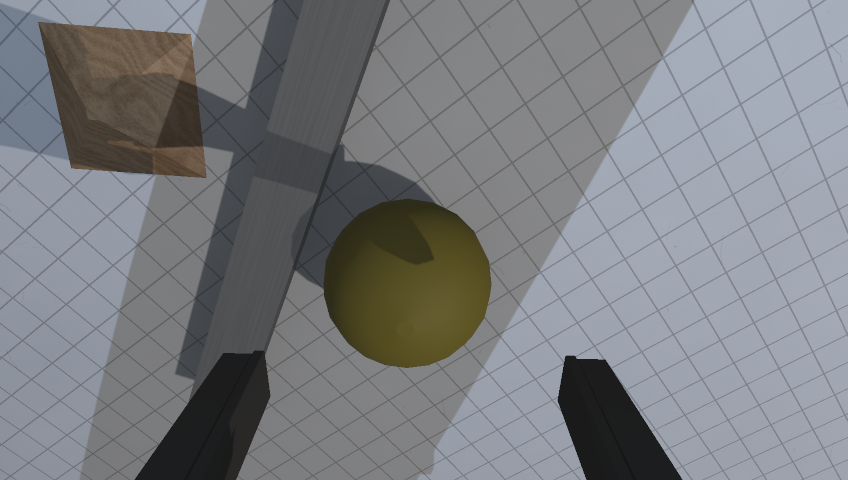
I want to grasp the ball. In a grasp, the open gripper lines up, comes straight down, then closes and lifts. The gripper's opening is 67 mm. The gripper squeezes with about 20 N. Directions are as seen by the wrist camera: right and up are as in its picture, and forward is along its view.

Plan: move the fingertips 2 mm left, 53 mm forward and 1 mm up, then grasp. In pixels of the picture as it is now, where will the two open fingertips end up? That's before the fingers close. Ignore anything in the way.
(312, 327) and (509, 331)

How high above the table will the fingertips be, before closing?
57 mm

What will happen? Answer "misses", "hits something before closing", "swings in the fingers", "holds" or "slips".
slips
